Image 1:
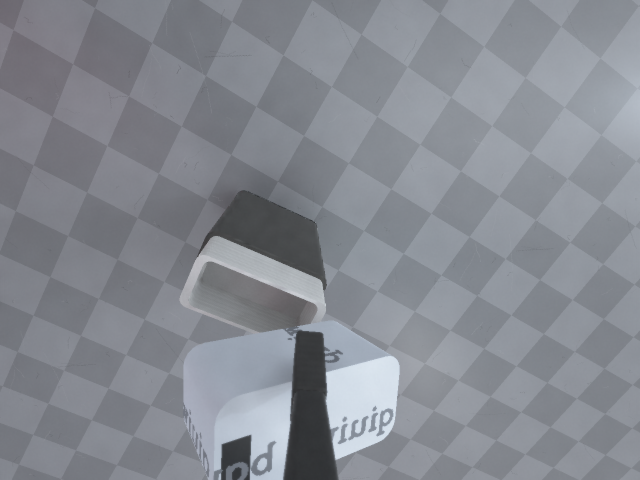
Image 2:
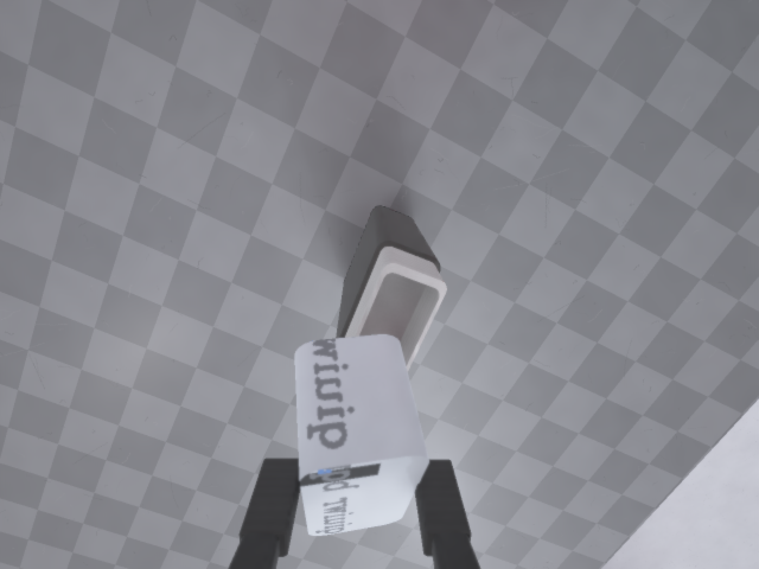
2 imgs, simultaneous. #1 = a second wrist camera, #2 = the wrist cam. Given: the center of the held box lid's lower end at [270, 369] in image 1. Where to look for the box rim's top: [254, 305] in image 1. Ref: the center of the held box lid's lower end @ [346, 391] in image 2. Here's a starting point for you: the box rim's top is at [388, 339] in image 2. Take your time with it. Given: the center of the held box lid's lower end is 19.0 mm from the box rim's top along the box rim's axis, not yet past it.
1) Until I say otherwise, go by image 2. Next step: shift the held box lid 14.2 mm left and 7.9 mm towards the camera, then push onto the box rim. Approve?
No. That move goes the wrong way. Tilt the held box lid's back end 8° left and 28° towards the camera, pivoting on its leading end. Roll it 20° clockwise, as seen from its back end. Shift the held box lid 14.2 mm right and 7.9 mm towards the camera. Then guide it straight on.

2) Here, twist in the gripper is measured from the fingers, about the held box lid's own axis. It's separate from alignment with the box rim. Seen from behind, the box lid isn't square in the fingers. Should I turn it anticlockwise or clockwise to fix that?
anticlockwise
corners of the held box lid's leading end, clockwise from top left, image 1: [183, 346], [342, 317], [337, 387], [182, 432]
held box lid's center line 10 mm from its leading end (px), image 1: [283, 383]
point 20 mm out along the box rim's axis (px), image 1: [247, 334]
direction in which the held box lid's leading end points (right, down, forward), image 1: [-0.53, -0.16, 0.83]
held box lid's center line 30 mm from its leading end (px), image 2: [359, 495]
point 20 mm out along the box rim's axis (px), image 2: [392, 369]
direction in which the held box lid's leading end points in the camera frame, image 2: [-0.17, -0.73, 0.66]
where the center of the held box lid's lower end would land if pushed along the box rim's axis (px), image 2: [348, 360]
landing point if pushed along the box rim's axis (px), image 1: [273, 338]
